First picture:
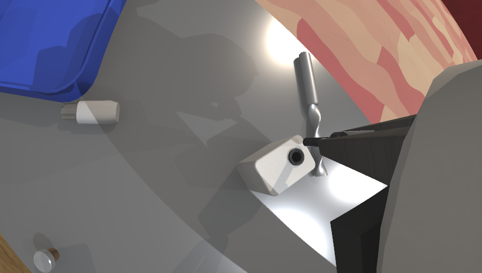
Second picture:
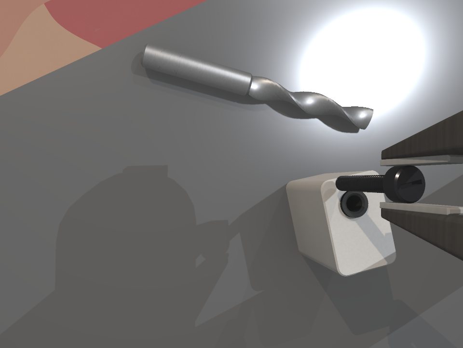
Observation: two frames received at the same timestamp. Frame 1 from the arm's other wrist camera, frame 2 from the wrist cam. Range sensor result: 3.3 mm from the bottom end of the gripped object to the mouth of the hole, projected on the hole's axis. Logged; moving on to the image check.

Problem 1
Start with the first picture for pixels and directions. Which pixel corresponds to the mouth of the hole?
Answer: [297, 156]
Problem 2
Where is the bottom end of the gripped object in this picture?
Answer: [306, 142]
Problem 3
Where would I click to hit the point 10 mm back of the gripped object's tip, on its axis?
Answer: [314, 142]
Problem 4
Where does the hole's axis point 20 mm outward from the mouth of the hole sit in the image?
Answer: [313, 154]
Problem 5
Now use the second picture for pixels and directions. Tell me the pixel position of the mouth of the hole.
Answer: [355, 203]
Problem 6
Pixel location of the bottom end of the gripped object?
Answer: [341, 183]
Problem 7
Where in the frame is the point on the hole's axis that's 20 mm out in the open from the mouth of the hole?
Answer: [382, 206]
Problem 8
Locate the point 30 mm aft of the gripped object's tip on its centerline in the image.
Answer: [395, 184]
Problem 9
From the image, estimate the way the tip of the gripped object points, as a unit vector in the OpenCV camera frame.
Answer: [-0.29, 0.01, 0.96]
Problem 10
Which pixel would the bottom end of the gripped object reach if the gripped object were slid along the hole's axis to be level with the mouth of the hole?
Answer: [338, 183]
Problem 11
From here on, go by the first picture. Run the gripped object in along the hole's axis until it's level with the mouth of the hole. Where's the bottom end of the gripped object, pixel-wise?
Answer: [303, 142]
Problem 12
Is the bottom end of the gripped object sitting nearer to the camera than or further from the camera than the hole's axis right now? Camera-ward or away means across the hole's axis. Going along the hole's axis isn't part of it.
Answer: further
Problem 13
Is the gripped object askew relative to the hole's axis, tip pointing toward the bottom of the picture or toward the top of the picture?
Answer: up
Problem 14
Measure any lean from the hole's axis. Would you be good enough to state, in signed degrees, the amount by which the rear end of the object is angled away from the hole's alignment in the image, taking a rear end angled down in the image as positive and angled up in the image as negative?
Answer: +7°
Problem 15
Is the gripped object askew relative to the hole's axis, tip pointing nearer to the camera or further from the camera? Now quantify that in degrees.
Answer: nearer, 1°
